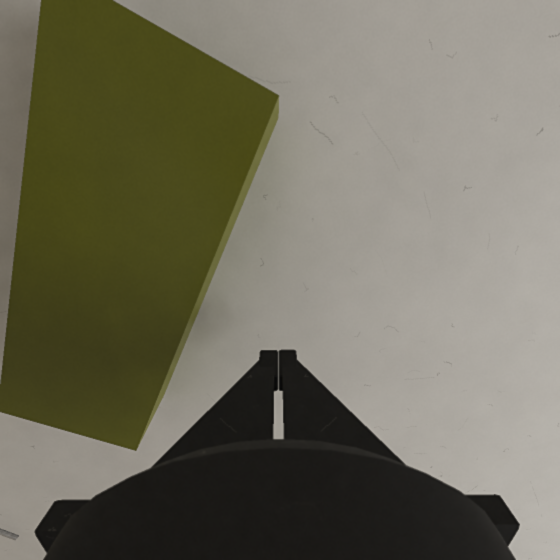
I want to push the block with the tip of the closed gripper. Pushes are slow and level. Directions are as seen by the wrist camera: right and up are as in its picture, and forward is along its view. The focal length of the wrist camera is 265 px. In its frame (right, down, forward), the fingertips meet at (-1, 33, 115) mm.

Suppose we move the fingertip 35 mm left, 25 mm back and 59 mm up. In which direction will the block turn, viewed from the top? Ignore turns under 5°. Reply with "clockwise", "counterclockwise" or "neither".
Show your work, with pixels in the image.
The push goes from (278, 356) to (176, 204).
In the image, it goes mostly up.
The center of mass is at (130, 272). Projected to the push's height, it's at (113, 284).
The push's line passes right of the center of mass.
Pushing up, right of the center of mass, turns it counterclockwise.
Answer: counterclockwise

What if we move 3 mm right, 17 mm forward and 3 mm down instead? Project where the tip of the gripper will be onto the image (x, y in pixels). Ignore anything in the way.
(285, 352)

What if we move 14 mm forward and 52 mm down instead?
(278, 455)

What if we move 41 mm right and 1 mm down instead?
(371, 358)

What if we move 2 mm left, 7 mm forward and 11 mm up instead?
(274, 328)

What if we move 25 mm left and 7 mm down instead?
(220, 372)
